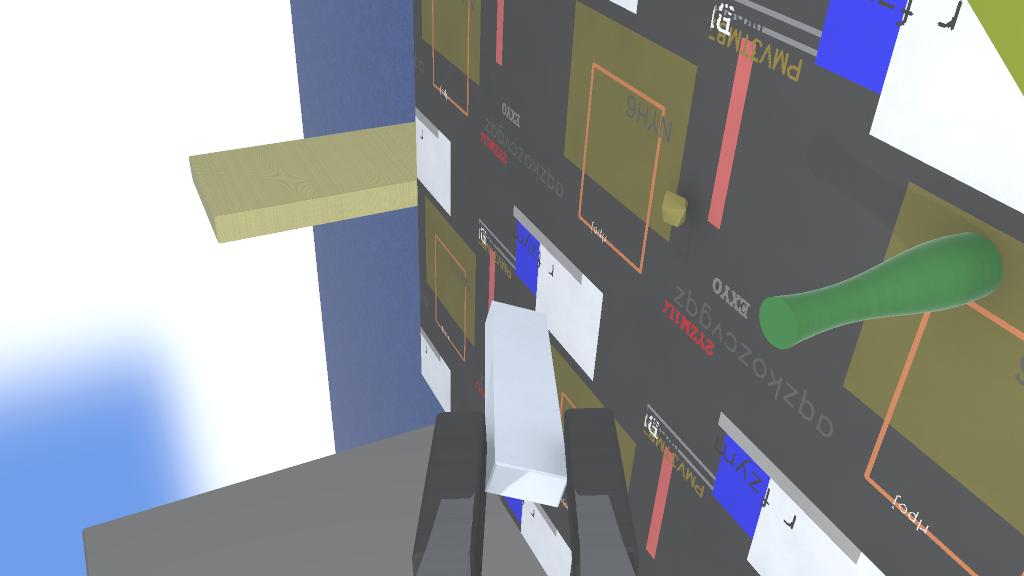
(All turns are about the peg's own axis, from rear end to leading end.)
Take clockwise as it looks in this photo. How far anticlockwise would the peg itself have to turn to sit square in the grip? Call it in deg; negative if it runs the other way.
18
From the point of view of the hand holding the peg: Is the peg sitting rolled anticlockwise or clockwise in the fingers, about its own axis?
clockwise
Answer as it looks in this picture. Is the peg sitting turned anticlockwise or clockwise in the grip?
clockwise
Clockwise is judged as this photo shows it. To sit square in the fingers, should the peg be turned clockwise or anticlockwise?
anticlockwise
